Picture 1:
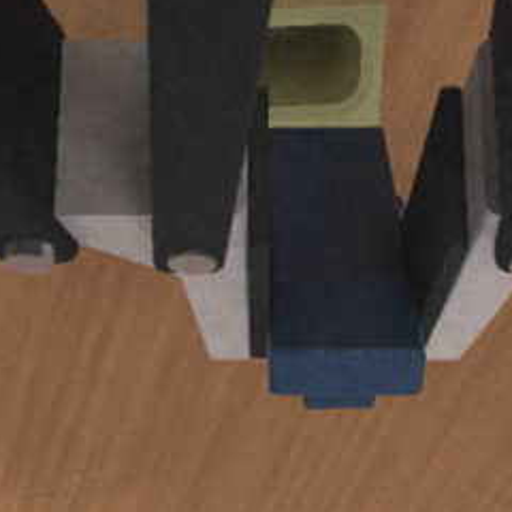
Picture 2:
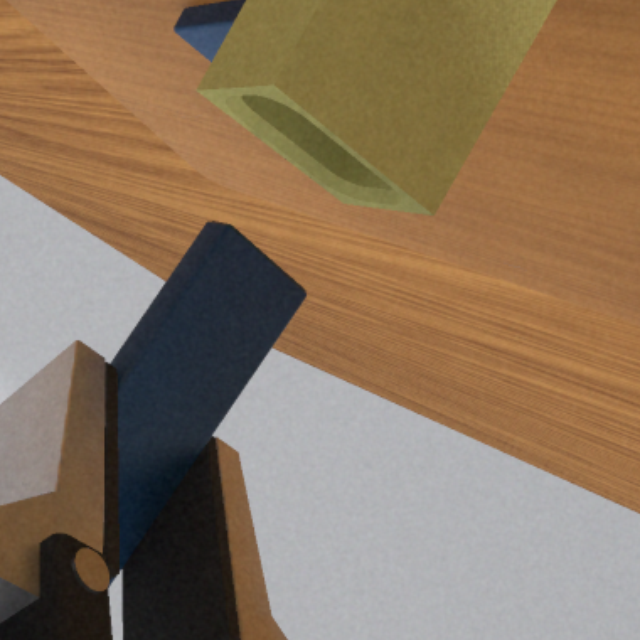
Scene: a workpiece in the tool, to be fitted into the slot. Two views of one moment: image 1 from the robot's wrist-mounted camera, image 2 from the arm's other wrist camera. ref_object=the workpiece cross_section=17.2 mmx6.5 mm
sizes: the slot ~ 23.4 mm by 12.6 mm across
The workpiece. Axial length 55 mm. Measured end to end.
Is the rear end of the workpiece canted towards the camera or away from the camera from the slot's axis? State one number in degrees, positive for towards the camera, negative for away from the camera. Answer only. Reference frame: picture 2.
4
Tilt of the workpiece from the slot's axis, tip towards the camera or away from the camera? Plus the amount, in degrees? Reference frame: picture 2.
away, 4°
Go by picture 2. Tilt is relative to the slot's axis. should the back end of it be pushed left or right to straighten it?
right
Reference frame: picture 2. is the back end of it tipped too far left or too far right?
left
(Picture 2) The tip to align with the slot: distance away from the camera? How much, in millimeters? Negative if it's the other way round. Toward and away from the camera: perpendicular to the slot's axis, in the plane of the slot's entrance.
-6.6
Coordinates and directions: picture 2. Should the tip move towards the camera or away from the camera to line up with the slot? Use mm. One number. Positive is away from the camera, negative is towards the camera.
-6.6
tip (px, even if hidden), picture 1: x=324, y=146
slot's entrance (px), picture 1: x=287, y=71
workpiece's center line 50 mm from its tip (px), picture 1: x=344, y=350
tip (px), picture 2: x=259, y=256
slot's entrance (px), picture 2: x=313, y=152
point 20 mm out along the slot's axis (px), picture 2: x=238, y=285
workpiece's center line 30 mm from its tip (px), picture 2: x=138, y=434
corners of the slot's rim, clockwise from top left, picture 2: x=225, y=103, x=278, y=101, x=402, y=201, x=342, y=194
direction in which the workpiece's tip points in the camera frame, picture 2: [0.56, -0.83, 0.02]
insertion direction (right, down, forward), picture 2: [0.49, -0.87, -0.03]
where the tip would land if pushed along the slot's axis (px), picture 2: x=310, y=166
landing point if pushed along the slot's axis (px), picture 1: x=311, y=103
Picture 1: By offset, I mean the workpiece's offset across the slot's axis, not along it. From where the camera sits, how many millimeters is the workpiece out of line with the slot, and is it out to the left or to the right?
2.2 mm, to the right
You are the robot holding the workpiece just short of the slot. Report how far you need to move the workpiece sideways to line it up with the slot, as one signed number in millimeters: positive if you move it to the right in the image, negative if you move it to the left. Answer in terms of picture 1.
-2.2 mm
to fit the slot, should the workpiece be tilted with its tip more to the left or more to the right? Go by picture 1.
left
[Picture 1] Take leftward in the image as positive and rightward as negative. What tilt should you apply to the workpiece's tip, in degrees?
6°
